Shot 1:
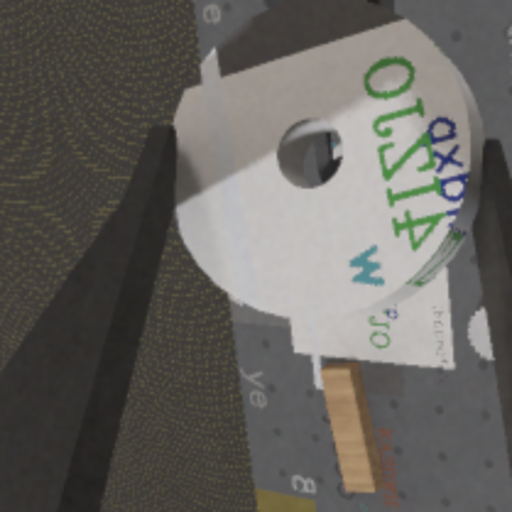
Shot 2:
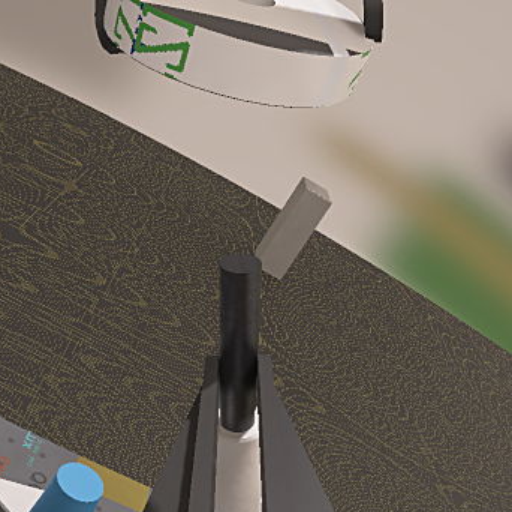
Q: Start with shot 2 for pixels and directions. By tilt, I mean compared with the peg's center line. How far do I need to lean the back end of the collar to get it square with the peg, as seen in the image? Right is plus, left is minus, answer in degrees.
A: -15.0°
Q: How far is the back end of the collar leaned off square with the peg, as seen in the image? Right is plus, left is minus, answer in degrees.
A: 15.0°
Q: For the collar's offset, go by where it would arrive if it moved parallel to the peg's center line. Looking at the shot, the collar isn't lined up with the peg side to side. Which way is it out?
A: Left
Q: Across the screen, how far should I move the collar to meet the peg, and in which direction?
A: 2 mm to the right
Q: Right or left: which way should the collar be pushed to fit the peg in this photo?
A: It should be pushed to the right.
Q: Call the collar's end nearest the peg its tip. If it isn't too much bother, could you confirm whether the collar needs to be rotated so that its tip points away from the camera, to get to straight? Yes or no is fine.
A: No
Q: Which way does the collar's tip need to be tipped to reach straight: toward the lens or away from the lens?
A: Toward the lens, by 13.5°.
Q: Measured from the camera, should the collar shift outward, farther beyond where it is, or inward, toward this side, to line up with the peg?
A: Outward
